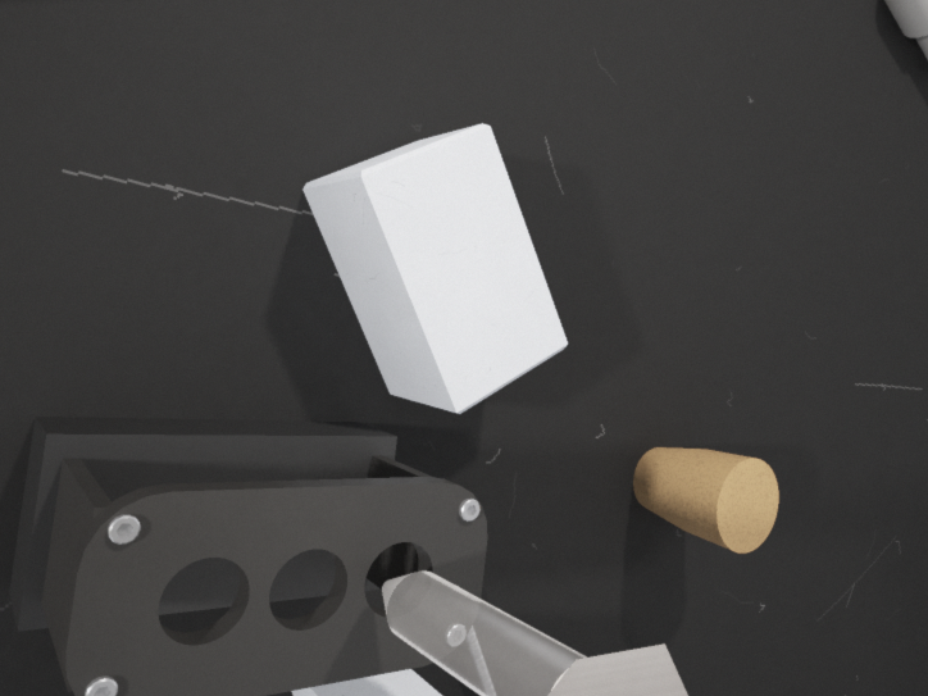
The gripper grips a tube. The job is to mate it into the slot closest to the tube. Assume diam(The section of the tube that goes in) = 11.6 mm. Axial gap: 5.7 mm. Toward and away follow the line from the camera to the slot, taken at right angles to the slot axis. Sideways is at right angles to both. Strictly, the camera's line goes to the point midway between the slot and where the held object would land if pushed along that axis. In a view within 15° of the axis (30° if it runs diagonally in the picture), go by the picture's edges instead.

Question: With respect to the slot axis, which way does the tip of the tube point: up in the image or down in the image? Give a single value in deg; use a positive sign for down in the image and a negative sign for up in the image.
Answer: 2
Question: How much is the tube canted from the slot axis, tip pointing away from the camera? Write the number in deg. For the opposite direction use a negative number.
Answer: -1
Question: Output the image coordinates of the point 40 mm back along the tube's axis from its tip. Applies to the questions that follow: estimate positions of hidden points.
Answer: (517, 667)
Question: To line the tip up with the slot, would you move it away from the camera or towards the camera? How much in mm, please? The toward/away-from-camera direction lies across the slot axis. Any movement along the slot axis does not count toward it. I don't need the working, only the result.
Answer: Away, 5 mm
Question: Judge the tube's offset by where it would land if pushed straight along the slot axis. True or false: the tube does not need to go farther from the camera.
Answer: False
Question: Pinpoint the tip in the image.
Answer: (389, 587)
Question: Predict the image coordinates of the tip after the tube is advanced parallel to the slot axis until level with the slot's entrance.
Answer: (376, 578)
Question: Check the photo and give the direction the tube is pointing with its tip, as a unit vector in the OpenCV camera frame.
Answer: [-0.64, 0.00, 0.77]
